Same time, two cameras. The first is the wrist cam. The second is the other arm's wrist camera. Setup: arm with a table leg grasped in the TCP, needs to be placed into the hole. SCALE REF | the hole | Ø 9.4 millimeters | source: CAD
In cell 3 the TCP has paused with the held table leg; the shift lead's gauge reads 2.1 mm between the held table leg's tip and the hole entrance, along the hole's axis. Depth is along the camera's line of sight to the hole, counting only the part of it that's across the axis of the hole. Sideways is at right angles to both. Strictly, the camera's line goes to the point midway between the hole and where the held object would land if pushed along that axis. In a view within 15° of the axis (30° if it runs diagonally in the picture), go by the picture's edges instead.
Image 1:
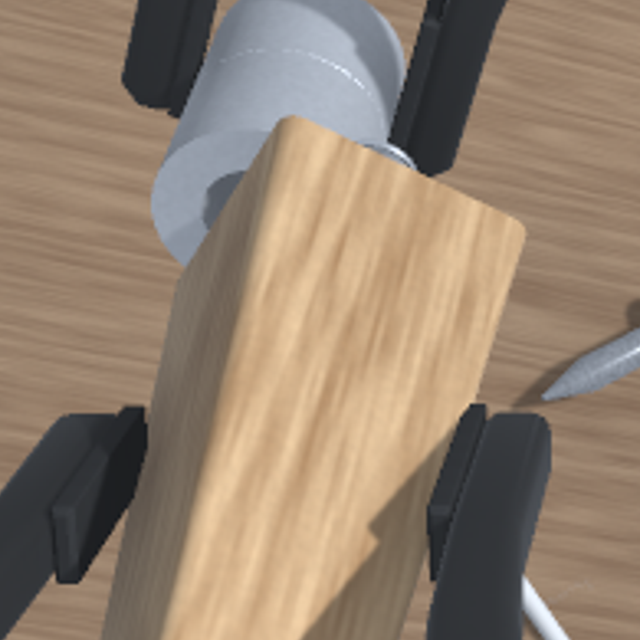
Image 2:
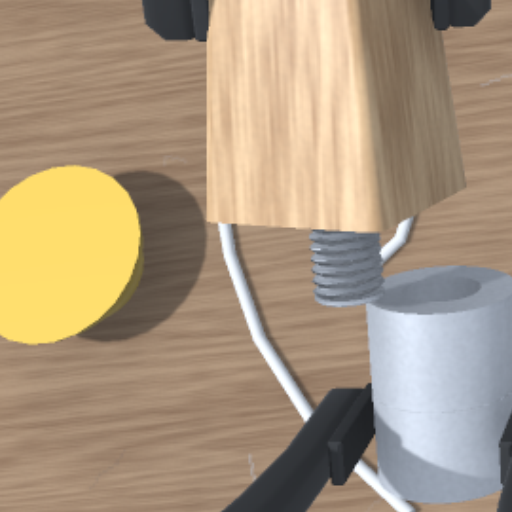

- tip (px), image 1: [372, 175]
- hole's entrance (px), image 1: [256, 215]
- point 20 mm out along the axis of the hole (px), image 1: [203, 370]
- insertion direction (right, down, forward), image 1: [0.00, -0.51, 0.86]
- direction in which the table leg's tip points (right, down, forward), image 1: [0.00, -0.53, 0.85]
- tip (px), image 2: [350, 296]
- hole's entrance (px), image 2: [441, 288]
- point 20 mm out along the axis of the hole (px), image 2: [432, 127]
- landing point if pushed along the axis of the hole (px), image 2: [351, 314]
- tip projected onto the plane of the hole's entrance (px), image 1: [376, 160]
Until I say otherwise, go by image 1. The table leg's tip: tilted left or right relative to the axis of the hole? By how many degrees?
left, 1°
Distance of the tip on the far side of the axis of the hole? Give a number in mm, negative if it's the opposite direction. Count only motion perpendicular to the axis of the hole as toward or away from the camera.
-9.1
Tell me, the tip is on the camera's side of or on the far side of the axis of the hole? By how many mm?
camera's side, 9.1 mm
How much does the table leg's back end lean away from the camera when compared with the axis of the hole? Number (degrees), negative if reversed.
1
